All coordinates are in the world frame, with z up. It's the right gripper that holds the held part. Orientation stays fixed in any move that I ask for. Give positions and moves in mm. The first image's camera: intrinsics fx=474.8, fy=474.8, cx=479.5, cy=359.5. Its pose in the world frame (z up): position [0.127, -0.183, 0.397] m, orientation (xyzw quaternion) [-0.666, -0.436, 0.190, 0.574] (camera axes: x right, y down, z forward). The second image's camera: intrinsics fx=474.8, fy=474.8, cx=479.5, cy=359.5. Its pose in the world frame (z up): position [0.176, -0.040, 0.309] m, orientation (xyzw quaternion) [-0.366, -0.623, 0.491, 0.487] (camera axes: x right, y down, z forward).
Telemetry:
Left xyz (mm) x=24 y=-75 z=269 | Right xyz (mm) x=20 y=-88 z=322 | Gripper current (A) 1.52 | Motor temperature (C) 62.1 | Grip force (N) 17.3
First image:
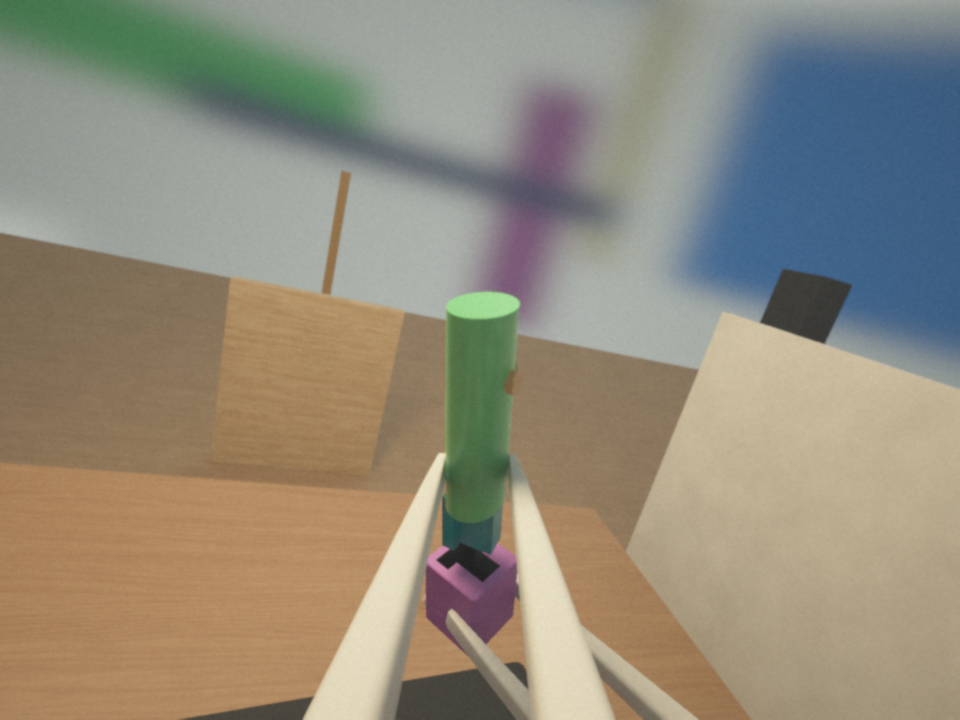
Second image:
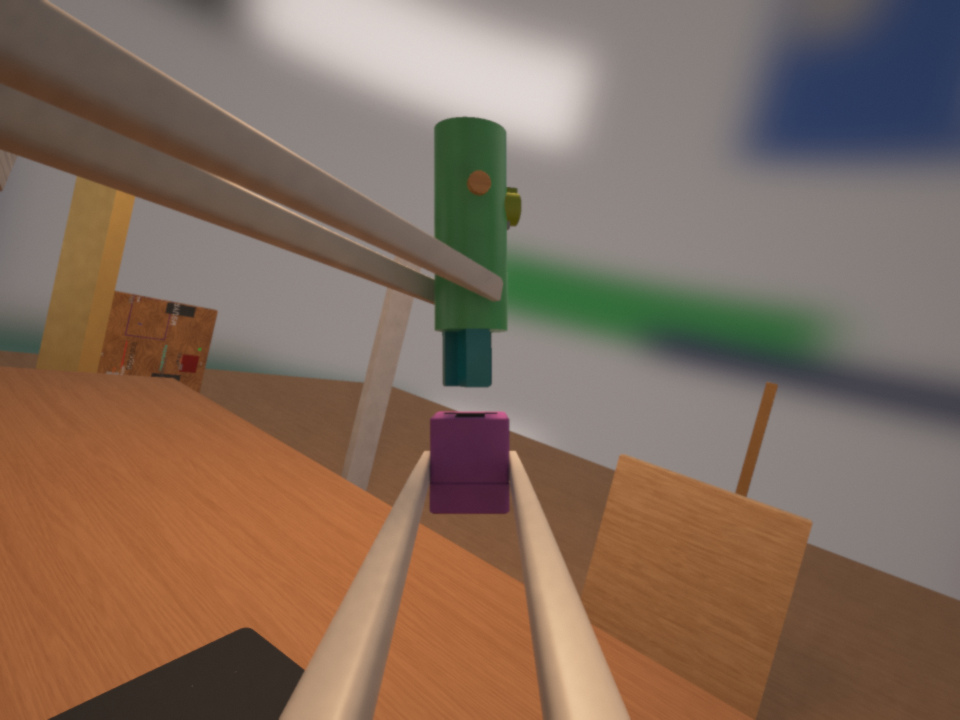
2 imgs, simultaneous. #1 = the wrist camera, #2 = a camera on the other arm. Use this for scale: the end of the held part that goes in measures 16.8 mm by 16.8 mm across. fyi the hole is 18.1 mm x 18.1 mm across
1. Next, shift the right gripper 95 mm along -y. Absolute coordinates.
x=20 y=-183 z=322
